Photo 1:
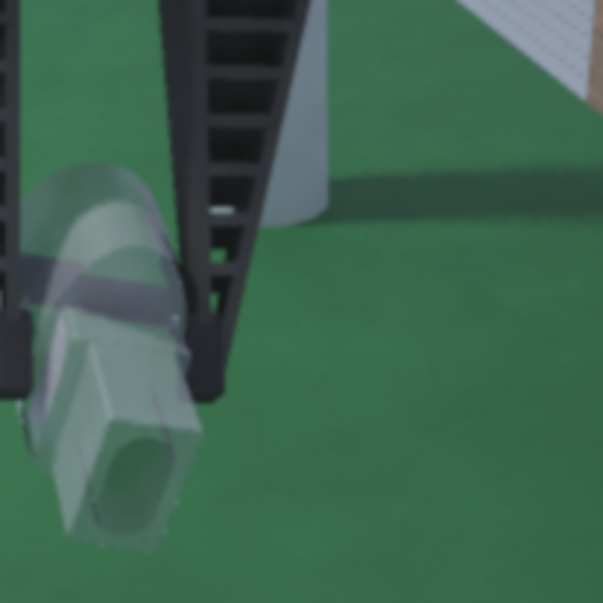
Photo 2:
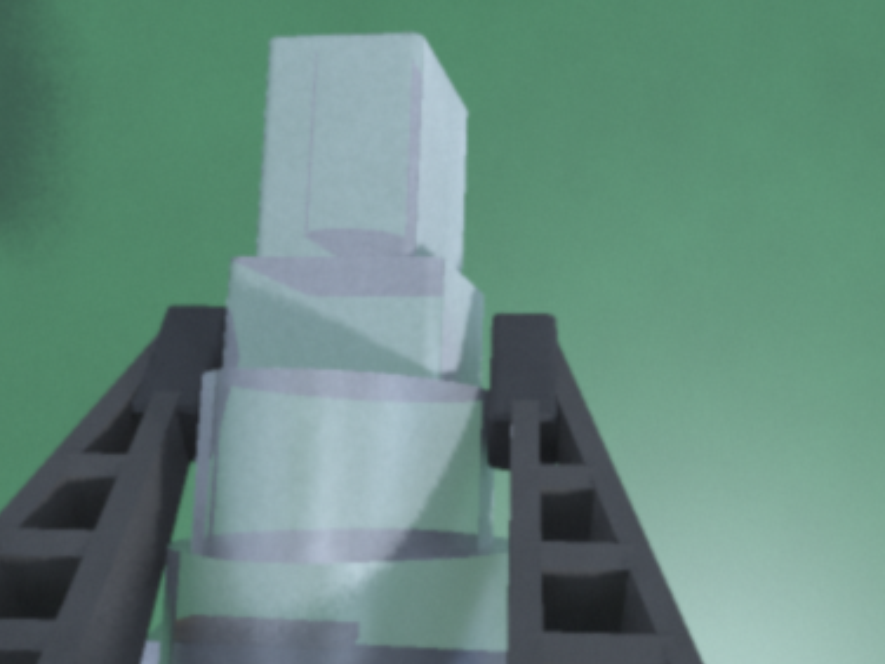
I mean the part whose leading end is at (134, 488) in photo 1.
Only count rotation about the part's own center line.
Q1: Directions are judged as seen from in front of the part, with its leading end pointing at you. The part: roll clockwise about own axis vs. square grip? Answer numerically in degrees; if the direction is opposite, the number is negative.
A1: 9

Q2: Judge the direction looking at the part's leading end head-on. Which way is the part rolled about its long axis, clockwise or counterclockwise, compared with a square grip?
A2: Clockwise

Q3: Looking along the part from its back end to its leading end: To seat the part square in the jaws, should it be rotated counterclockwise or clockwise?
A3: Clockwise

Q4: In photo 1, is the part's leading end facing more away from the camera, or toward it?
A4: Toward
